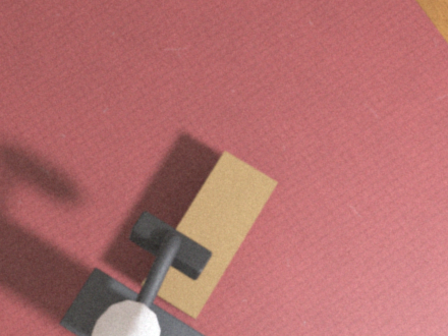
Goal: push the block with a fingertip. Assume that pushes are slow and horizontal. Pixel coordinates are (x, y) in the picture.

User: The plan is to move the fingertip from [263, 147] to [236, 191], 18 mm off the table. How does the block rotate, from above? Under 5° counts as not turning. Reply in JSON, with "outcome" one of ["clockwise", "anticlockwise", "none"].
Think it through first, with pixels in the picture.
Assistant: In the picture, it goes mostly down.
The center of mass is at [209, 235].
The push's line passes through the center of mass.
Pushing down, through the center of mass, slides it with almost no turn.
Answer: {"outcome": "none"}
